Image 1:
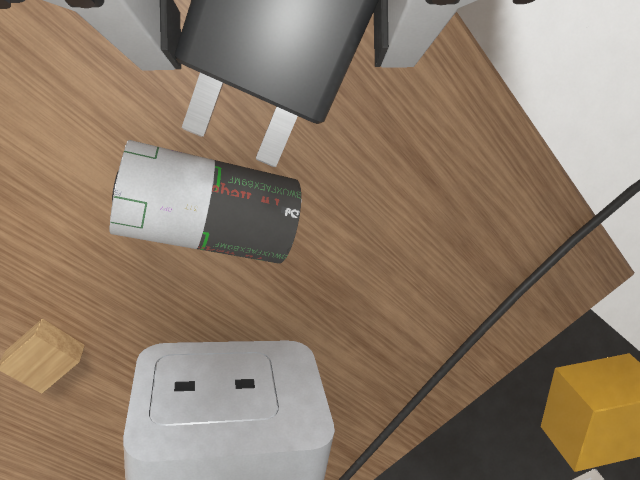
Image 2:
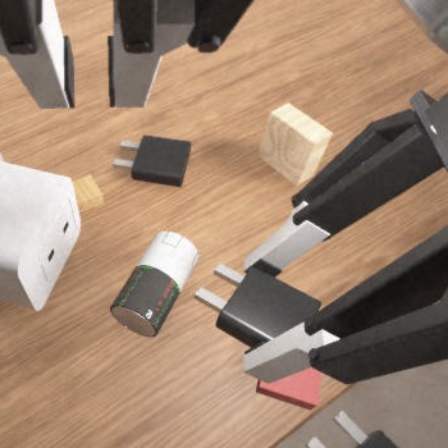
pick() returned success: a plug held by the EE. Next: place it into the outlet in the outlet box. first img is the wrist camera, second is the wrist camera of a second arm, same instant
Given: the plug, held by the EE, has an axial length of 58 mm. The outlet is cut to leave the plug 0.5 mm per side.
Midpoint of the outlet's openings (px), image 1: [215, 385]
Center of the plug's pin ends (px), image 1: [230, 147]
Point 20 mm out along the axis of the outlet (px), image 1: [217, 342]
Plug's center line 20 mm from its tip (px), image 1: [255, 81]
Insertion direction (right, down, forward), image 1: [-0.14, 0.89, 0.44]
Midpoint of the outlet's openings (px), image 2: [58, 240]
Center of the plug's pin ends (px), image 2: [206, 280]
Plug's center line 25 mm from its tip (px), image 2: [247, 302]
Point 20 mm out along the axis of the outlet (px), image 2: [88, 249]
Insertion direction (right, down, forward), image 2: [-0.94, -0.25, 0.21]
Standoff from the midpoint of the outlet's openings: 92.0 mm
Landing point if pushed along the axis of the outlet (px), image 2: [58, 240]
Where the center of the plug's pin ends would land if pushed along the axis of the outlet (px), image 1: [215, 386]
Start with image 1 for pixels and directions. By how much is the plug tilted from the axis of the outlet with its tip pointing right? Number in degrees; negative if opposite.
-16
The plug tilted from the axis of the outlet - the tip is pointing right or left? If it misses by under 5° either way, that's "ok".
Left
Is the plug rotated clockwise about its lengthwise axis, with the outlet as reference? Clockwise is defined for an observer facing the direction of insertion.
Yes
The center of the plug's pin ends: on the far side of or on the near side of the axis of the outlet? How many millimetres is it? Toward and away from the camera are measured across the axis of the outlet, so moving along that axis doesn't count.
1.0 mm to the near side
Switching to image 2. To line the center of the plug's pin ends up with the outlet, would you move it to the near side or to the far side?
Far side
